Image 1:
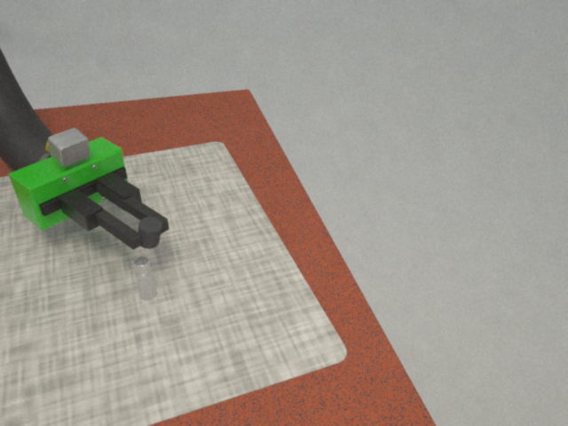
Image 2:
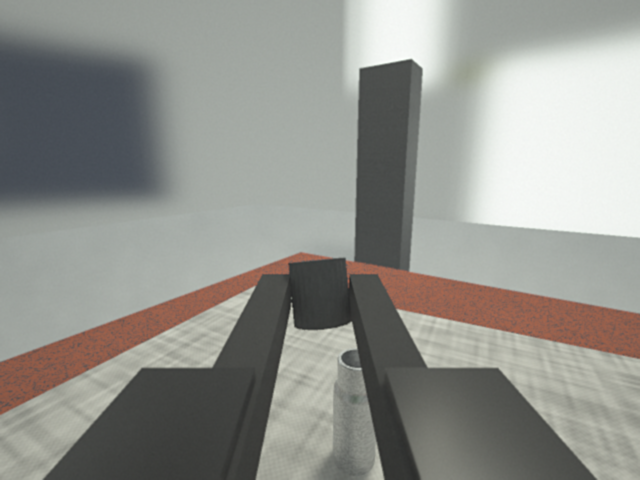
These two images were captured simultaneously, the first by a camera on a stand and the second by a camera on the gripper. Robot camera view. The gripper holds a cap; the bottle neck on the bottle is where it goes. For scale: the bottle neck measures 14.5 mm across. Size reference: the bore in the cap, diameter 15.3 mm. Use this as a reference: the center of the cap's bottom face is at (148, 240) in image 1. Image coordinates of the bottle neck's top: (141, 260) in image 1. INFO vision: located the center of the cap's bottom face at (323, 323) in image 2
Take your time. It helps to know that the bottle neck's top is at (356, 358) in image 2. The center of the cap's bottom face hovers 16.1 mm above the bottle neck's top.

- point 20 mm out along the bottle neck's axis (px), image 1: (138, 245)
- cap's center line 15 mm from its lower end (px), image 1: (149, 230)
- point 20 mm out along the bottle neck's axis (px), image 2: (357, 309)
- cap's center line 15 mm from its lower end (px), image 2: (318, 281)
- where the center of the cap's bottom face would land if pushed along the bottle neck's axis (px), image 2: (322, 362)
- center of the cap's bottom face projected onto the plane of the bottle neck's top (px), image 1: (150, 253)
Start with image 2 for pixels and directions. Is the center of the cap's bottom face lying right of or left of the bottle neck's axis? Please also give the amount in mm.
12.6 mm left
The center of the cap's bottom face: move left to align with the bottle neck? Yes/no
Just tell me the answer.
no
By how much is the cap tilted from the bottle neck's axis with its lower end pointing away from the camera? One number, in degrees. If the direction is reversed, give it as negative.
-15
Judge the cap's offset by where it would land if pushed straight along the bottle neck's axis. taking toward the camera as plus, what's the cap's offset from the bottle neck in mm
+3.4 mm
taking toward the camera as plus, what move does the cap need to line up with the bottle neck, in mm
-3.4 mm
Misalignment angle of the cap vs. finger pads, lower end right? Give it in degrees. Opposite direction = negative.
6
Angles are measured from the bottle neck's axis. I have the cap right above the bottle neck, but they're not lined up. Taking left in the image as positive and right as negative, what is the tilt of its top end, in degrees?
7°
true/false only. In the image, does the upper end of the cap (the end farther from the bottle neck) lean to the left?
true
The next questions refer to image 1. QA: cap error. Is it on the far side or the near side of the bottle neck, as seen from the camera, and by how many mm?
Far side, 8.5 mm
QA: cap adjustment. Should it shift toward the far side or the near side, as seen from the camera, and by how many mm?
Near side, 8.5 mm
